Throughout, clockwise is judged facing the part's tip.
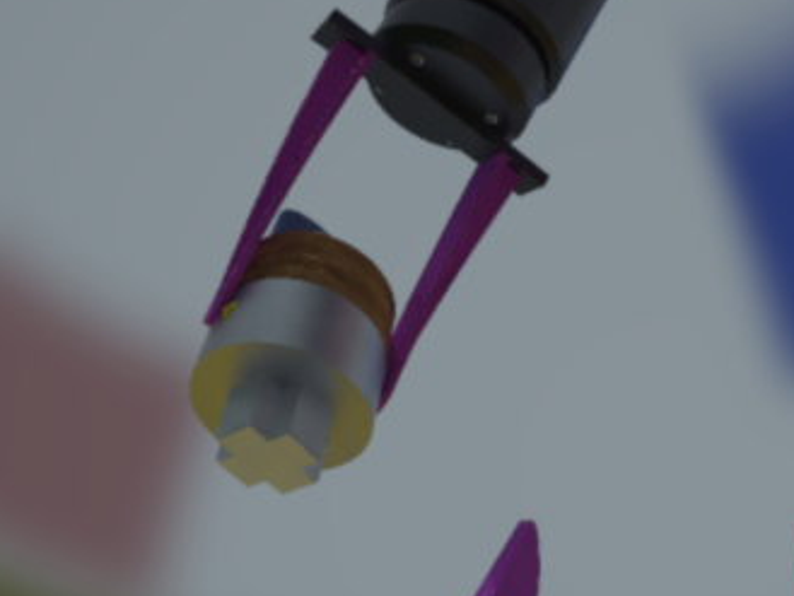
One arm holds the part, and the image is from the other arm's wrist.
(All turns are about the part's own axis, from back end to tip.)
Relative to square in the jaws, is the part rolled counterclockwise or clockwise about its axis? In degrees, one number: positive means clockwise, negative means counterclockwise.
20

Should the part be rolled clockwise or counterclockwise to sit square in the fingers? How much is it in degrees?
20° counterclockwise

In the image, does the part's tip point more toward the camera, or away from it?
toward
